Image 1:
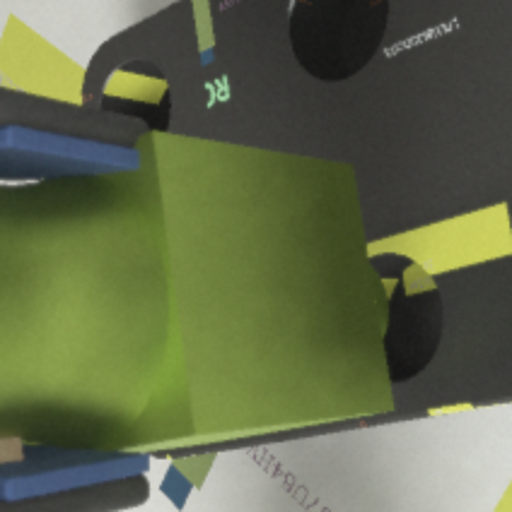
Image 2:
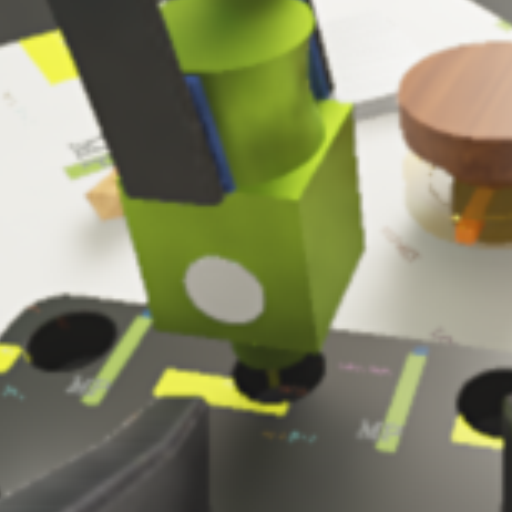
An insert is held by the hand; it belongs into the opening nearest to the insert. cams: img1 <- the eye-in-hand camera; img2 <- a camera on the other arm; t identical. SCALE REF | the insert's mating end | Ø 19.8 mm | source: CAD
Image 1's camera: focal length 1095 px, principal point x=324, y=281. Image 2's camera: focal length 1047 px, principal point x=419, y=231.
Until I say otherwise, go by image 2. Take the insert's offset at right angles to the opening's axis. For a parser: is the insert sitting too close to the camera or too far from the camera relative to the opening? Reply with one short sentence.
It is too close to the camera.
